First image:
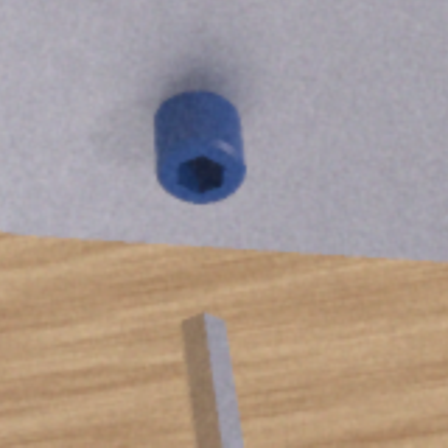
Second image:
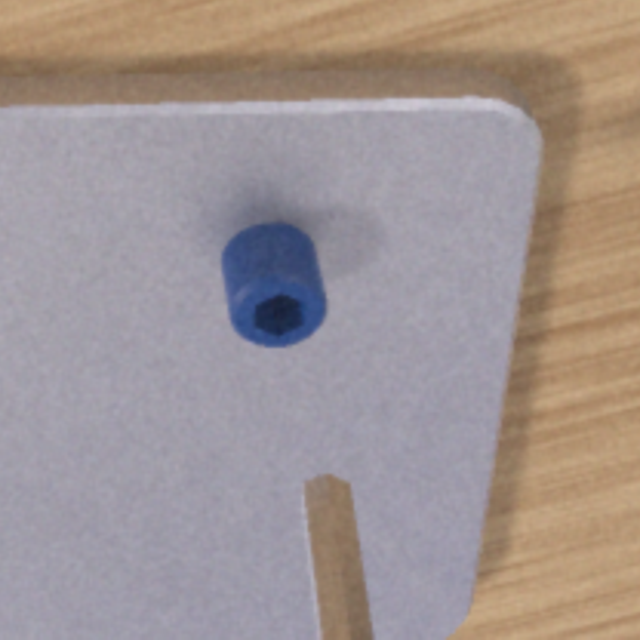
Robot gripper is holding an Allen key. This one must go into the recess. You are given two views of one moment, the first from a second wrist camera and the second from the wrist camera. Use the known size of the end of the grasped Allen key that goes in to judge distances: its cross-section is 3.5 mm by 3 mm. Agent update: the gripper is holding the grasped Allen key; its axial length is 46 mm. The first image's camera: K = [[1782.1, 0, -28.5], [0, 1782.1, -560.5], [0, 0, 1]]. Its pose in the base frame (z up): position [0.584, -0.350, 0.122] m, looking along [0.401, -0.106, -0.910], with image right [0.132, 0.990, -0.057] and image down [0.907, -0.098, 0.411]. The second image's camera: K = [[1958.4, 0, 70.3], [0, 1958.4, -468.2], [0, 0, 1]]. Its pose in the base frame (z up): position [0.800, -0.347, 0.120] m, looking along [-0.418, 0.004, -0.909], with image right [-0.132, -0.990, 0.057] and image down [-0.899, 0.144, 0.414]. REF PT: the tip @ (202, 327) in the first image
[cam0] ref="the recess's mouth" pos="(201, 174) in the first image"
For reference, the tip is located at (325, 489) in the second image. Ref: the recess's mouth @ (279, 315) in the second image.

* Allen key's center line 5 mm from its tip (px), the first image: (211, 391)
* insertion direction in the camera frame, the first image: [0.06, -0.41, 0.91]
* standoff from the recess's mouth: 13.9 mm
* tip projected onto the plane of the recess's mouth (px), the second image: (290, 318)
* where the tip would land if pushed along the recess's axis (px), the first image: (191, 171)
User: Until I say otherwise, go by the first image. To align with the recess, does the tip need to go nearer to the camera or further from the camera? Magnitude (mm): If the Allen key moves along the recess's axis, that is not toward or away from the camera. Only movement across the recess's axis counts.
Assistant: further, 0.4 mm
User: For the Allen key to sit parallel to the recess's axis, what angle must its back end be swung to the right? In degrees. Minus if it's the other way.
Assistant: -3.2
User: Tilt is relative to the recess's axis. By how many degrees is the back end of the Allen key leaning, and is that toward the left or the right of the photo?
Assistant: 3.2°, toward the right.
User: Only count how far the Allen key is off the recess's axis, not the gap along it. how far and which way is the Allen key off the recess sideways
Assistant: 0.7 mm left
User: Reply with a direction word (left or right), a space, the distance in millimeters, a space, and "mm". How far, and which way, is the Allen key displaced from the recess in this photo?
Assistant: left 0.7 mm
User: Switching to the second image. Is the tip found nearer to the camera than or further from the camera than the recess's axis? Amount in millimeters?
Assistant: further, 0.5 mm
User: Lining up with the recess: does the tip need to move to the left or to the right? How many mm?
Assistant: left, 0.7 mm
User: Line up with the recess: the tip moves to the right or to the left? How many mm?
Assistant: left, 0.7 mm
